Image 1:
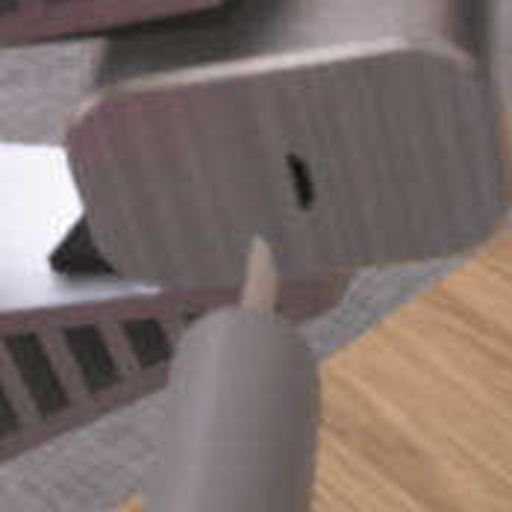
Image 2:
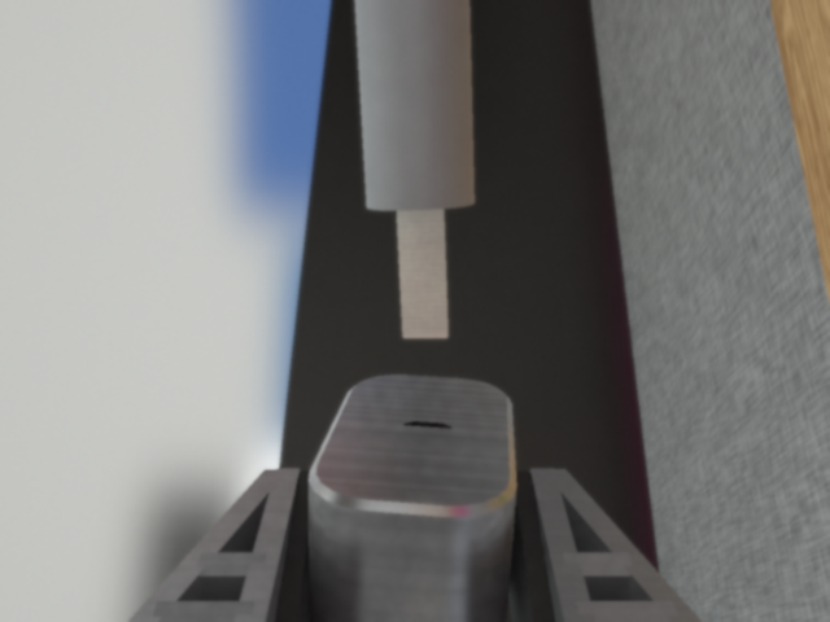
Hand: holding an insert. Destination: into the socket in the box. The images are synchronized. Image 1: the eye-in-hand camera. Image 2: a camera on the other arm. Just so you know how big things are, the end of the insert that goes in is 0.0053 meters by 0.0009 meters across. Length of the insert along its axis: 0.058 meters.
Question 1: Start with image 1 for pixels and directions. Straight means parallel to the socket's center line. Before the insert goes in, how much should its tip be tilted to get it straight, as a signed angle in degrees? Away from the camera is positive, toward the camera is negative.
-5°
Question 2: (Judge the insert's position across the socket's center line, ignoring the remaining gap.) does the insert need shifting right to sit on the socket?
yes
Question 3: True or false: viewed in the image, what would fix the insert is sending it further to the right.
True
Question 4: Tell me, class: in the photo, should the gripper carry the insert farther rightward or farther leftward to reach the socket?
It should carry it farther rightward.
